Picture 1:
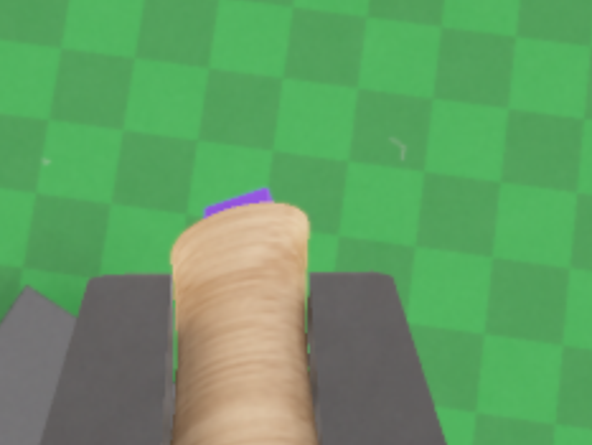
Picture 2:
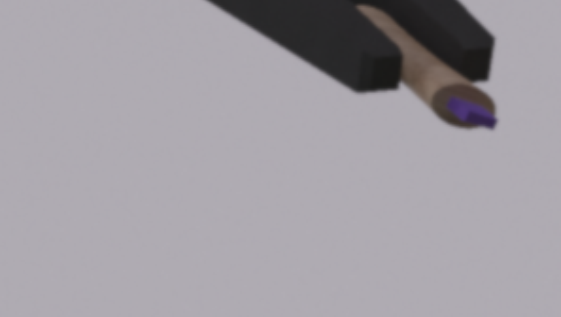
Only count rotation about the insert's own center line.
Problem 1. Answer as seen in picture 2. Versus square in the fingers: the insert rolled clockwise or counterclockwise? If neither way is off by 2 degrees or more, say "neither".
clockwise

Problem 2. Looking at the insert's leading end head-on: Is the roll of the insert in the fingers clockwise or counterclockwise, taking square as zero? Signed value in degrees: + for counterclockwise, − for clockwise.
-21

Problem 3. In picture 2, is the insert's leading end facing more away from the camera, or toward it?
toward
